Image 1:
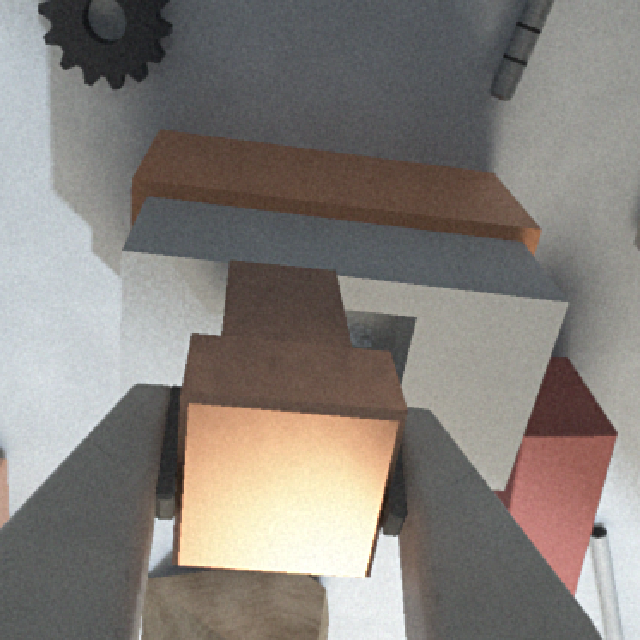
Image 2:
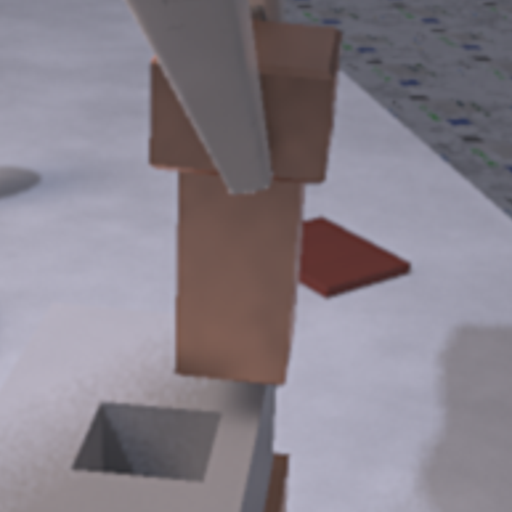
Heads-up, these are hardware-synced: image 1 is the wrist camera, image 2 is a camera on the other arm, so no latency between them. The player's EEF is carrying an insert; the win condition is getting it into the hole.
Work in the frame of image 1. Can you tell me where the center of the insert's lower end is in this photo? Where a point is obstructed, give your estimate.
(277, 312)
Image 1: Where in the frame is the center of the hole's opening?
(353, 359)
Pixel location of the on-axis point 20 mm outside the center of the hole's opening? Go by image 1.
(362, 413)
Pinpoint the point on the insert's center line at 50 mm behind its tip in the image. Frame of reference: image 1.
(282, 474)
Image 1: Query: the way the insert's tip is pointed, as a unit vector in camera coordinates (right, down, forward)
[-0.03, -0.52, 0.85]
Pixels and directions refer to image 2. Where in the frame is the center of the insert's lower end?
(236, 356)
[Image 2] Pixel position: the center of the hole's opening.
(149, 439)
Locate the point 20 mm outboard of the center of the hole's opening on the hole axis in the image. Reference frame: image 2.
(148, 333)
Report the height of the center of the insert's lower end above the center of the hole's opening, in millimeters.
8 mm
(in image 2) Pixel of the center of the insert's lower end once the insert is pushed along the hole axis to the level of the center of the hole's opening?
(235, 395)
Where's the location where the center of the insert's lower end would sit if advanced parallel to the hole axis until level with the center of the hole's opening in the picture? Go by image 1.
(277, 294)
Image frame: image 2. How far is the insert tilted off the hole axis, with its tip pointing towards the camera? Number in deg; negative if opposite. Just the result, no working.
-1
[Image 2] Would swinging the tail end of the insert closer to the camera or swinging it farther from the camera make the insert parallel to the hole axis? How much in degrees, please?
Farther, 1 degree
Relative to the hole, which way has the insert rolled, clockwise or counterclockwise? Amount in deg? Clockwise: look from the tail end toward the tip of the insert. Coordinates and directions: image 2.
Counterclockwise, 1 degree
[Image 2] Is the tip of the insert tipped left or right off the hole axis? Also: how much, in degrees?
Left, 1 degree
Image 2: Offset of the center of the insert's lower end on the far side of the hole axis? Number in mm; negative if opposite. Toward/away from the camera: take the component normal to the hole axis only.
15
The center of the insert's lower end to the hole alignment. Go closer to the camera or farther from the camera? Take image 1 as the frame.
Farther
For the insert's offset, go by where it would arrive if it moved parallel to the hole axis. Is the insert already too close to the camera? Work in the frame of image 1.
Yes
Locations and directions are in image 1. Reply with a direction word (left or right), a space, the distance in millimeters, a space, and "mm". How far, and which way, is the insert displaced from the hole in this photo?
left 14 mm
